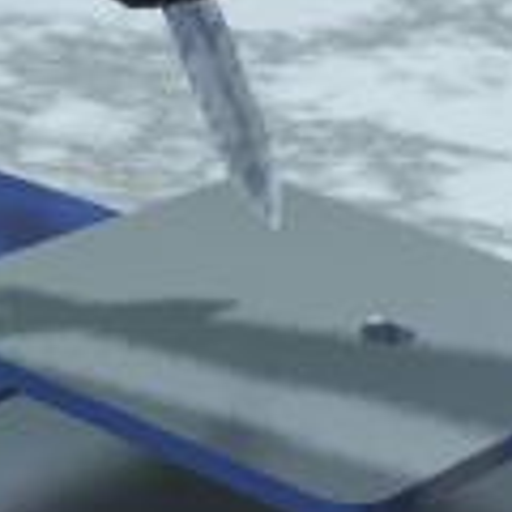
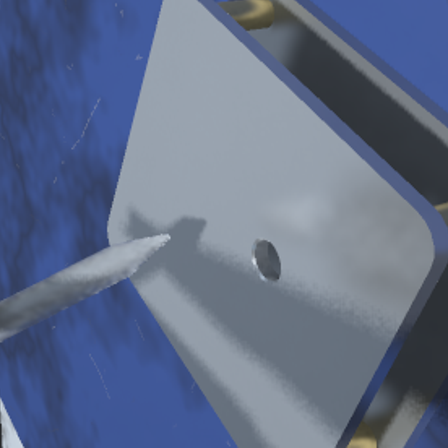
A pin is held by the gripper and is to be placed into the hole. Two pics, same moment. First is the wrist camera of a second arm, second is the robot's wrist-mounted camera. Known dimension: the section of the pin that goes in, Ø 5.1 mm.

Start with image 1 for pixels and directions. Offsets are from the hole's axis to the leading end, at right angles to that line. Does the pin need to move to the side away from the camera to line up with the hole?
No

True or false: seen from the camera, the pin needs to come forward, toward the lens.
True

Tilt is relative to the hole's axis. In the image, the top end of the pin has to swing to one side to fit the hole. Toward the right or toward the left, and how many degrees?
Toward the right, 19°

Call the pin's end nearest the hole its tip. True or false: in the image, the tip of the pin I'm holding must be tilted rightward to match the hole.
False

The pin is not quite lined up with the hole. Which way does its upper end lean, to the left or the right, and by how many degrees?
To the left, 19°

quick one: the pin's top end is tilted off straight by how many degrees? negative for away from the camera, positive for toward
+20°

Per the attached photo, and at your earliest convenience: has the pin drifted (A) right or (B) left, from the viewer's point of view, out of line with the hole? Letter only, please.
B

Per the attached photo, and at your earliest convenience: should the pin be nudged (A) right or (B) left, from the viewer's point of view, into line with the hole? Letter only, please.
A
